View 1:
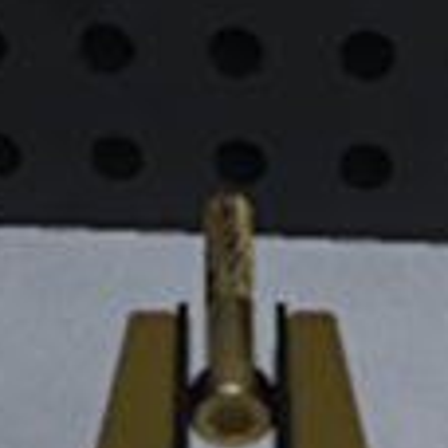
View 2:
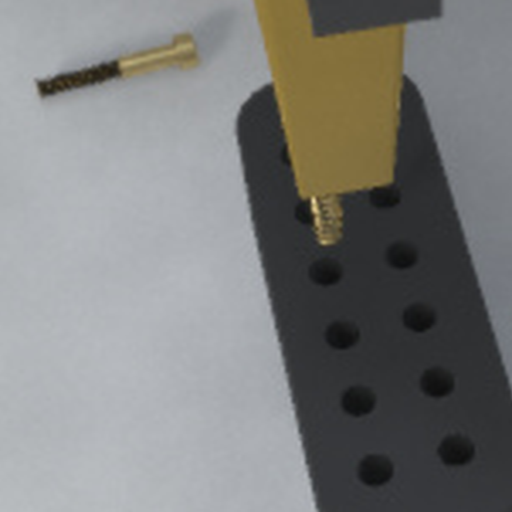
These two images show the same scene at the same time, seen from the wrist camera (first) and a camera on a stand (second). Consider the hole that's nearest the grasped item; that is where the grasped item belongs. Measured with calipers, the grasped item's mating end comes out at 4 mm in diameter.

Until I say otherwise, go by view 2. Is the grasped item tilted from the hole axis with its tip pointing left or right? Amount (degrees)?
1 deg left
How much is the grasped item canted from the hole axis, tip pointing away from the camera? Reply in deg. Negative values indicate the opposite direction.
+7
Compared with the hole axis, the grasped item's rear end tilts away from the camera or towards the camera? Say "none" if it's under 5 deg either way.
Towards
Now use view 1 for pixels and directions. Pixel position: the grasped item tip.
(227, 211)
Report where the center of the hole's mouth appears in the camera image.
(239, 162)
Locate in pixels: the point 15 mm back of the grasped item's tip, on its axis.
(230, 321)
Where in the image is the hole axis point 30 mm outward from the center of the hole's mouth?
(194, 383)
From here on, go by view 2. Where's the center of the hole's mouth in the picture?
(326, 271)
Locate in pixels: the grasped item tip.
(329, 233)
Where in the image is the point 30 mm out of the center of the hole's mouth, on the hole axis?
(309, 141)
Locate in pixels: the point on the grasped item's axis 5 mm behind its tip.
(327, 216)
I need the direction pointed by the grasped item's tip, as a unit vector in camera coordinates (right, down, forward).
[-0.08, 0.53, 0.84]
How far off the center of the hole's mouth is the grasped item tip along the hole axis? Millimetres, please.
9.0 mm
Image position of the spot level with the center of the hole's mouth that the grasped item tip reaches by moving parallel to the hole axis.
(333, 270)
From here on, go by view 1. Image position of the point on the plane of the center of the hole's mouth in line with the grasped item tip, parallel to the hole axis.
(240, 152)
